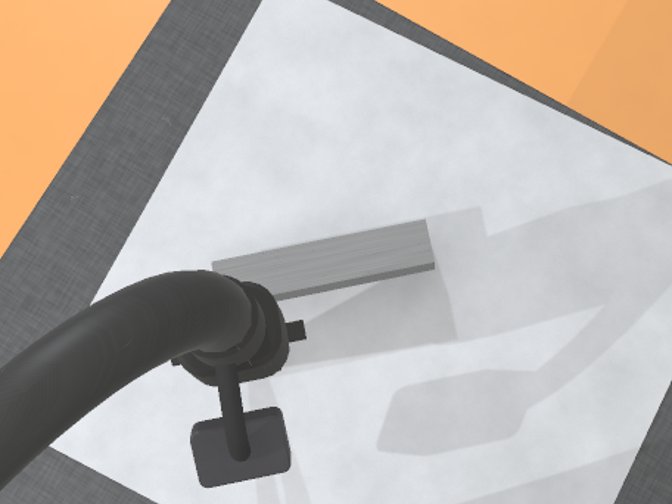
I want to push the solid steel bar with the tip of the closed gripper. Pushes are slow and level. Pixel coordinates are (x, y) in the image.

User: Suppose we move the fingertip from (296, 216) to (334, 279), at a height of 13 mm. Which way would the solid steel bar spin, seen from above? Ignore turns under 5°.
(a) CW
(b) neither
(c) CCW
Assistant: b
